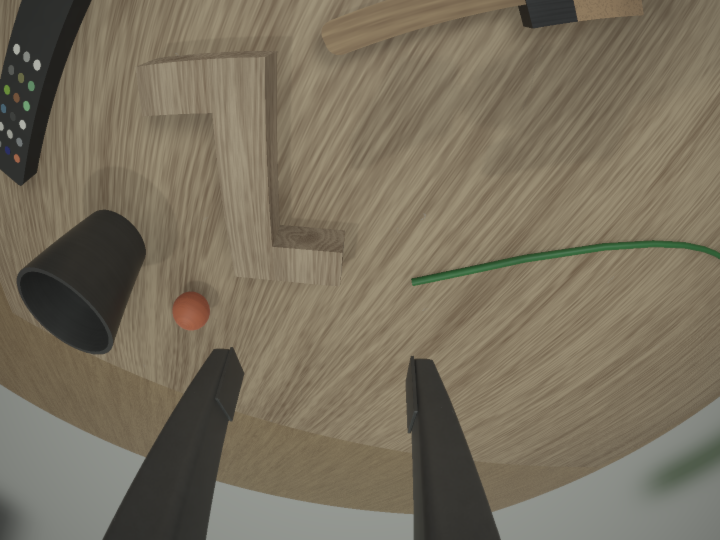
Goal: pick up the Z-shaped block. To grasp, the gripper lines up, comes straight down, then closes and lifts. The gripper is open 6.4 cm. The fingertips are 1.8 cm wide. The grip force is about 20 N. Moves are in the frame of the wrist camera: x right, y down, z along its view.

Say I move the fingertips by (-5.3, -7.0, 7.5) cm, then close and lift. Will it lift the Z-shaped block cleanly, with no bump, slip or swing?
Yes.
